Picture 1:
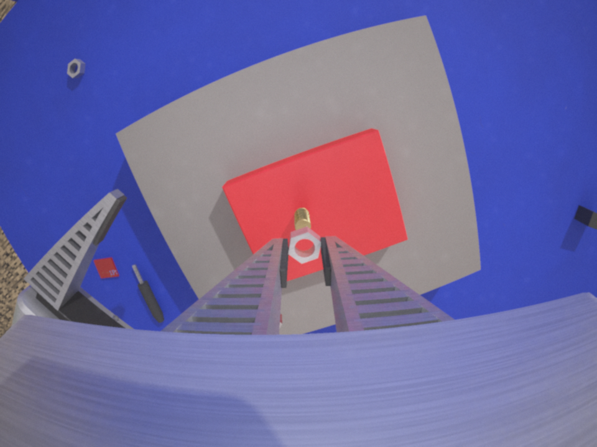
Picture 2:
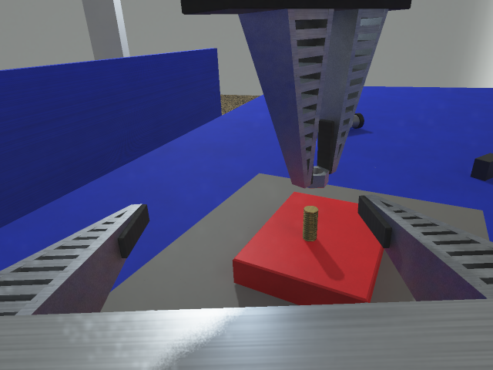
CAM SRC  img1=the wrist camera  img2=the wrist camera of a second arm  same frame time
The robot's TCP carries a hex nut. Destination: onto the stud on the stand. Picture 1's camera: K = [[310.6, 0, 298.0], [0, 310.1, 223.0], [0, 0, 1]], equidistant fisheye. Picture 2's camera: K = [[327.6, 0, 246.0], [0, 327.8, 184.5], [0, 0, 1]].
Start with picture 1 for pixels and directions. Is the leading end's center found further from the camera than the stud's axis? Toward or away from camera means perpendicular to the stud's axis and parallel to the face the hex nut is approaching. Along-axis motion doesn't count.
yes

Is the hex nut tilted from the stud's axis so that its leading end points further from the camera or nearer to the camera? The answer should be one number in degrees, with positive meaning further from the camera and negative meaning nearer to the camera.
-0.2
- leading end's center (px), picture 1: [303, 241]
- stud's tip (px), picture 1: [302, 226]
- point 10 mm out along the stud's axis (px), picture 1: [303, 235]
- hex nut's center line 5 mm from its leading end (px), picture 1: [304, 246]
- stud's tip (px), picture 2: [311, 208]
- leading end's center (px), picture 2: [313, 183]
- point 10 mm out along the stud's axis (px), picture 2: [311, 191]
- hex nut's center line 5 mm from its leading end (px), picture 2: [314, 174]
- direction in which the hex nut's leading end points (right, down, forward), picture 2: [0.02, 0.91, 0.40]
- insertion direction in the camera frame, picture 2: [0.04, 0.91, 0.41]
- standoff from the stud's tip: 1.52 cm
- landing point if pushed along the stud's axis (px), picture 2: [312, 209]
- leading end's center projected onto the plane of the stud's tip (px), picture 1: [302, 228]

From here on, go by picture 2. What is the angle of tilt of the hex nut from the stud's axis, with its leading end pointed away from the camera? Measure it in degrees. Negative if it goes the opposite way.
-0.9
